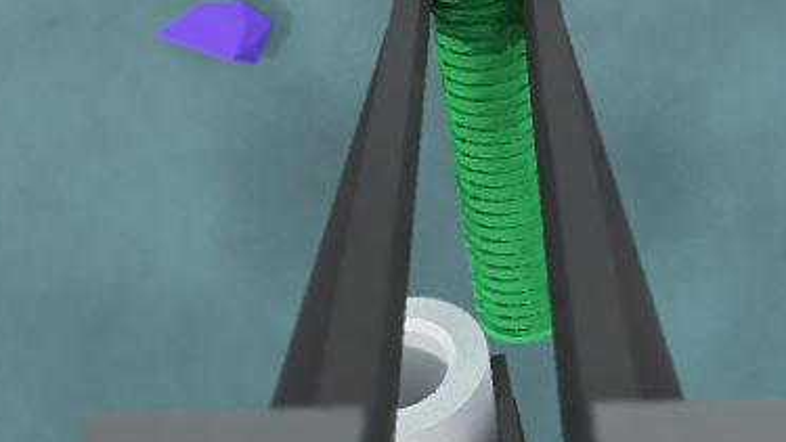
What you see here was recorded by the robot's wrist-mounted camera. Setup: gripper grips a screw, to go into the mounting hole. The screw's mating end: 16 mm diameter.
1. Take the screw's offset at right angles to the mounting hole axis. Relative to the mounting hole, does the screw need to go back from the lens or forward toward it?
Forward toward the lens, 5.5 mm.

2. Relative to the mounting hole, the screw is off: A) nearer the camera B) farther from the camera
B

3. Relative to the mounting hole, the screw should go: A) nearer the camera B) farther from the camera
A

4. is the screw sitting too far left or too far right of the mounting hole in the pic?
too far right
